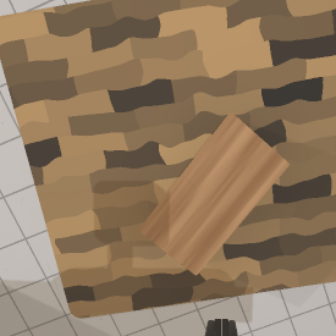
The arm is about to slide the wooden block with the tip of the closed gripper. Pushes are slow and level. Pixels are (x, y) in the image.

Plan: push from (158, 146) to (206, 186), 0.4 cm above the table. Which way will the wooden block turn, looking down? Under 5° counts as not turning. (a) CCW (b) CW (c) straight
c
